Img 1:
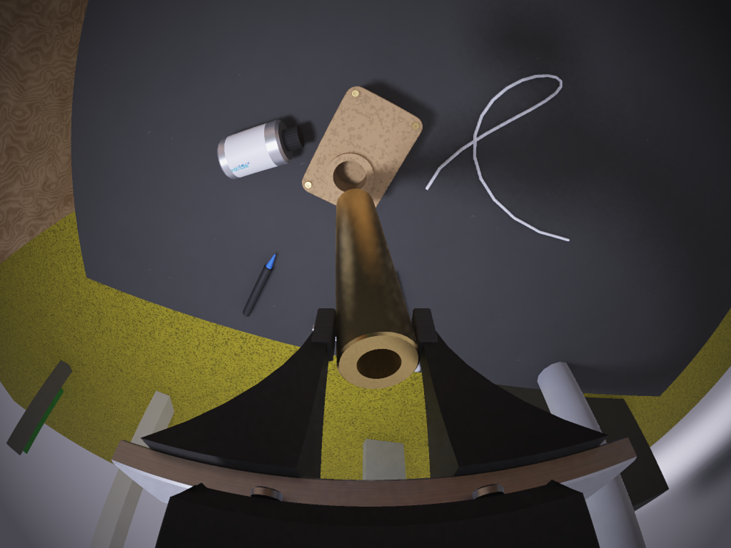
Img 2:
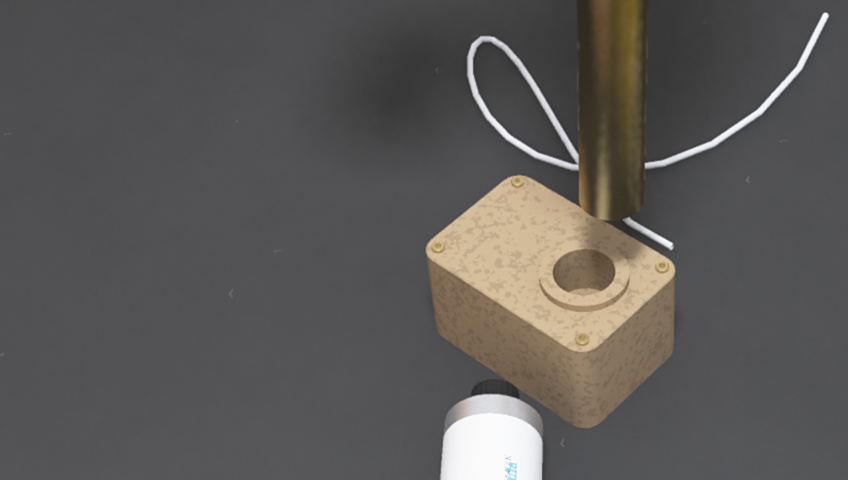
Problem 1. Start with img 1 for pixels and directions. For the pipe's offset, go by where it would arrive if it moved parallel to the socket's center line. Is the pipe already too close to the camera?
No
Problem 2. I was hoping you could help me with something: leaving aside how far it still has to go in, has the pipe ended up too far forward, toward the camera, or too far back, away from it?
back
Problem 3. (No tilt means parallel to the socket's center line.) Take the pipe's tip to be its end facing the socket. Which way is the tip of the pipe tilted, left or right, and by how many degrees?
Left, 5 degrees
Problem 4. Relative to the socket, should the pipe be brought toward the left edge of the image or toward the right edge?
It should be brought toward the left edge.
